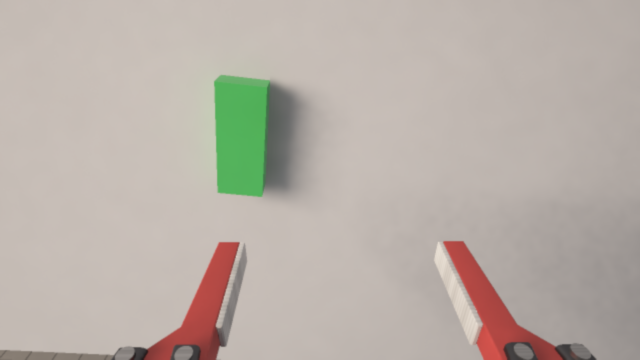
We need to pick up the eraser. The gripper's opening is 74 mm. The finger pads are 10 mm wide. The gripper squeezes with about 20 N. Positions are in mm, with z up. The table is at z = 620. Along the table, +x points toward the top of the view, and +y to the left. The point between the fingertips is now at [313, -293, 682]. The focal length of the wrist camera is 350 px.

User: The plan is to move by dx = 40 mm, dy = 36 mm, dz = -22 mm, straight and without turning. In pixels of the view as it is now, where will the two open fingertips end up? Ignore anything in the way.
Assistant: [150, 134] and [342, 134]

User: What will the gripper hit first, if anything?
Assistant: Nothing

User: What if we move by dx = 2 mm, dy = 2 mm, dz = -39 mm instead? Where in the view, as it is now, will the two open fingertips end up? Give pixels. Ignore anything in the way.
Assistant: [255, 194] and [408, 193]

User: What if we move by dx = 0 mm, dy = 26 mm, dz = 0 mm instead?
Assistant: [179, 252] and [369, 251]

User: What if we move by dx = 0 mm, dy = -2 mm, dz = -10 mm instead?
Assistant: [256, 235] and [434, 235]
